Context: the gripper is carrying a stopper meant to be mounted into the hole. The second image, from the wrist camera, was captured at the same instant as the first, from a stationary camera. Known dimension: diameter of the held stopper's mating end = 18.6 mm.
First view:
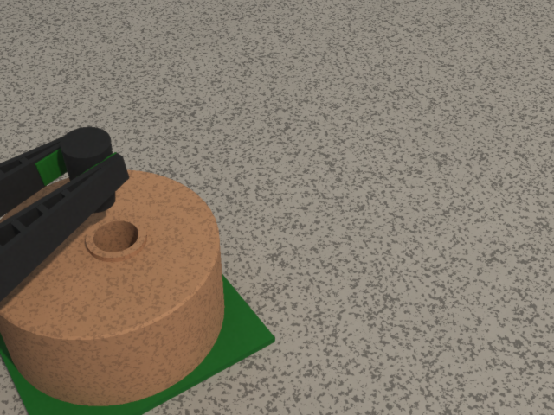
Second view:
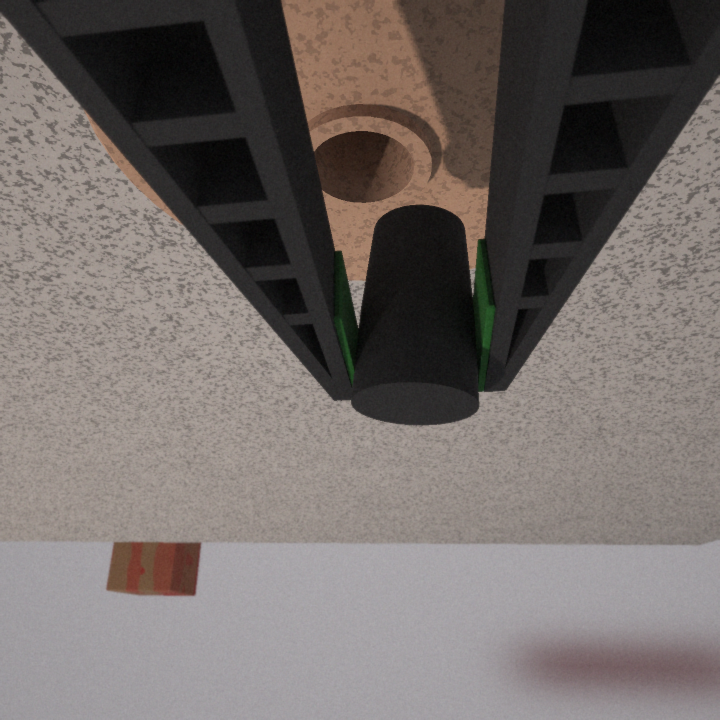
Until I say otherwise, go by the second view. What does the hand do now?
Tilt the stopper's rear end 2.9° to the right, pivoting on its tip. Move the stopper 10 mm to the left. Then slide it straight in.
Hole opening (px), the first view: (116, 236)
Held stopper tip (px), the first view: (96, 199)
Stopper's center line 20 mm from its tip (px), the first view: (90, 164)
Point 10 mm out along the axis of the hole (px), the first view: (112, 219)
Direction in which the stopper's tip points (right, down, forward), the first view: [-0.04, 0.71, 0.70]
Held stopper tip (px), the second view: (419, 233)
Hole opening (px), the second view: (361, 169)
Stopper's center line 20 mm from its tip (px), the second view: (416, 335)
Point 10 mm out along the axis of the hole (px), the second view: (361, 213)
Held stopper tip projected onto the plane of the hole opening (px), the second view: (417, 166)
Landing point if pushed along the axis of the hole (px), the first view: (102, 224)
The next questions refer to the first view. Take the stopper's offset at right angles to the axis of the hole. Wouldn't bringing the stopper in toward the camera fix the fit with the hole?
Yes
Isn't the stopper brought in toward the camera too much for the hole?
No
